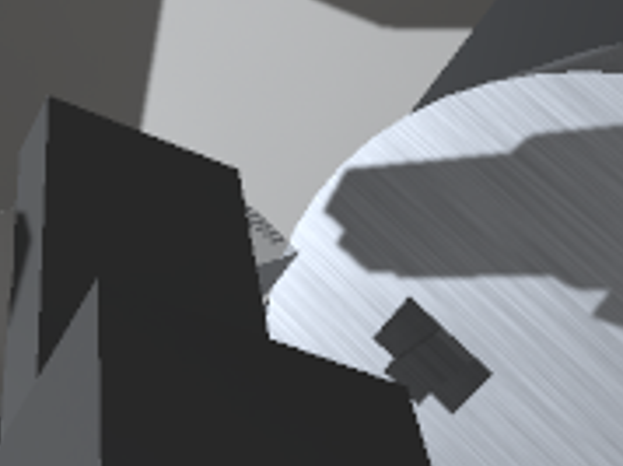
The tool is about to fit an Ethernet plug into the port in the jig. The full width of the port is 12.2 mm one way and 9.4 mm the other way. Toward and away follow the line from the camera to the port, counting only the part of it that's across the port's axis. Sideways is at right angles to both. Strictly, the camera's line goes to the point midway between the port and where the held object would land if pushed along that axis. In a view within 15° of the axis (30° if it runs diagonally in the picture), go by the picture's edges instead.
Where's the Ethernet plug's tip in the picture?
(247, 238)
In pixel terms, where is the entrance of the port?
(431, 355)
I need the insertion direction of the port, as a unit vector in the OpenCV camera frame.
[0.63, -0.24, 0.74]
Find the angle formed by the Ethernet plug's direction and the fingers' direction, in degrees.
44°
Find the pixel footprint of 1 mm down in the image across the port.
9.2
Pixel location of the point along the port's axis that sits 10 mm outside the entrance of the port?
(392, 383)
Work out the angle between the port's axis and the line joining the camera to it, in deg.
29°
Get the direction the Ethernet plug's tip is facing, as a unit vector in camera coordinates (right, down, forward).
[0.58, -0.16, 0.80]
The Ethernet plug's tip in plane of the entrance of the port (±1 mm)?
No
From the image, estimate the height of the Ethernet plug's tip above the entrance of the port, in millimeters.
8 mm
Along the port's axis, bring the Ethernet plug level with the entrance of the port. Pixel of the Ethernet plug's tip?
(284, 222)
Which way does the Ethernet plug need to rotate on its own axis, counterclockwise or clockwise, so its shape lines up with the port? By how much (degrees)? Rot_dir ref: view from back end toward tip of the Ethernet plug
Clockwise, 1°
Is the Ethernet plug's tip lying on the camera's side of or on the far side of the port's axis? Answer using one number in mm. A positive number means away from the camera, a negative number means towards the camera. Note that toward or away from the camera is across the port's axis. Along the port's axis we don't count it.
8
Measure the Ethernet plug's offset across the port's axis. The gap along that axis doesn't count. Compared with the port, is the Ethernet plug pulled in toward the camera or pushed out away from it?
Pushed out
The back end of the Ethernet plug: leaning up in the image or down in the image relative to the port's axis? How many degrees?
Up, 2°
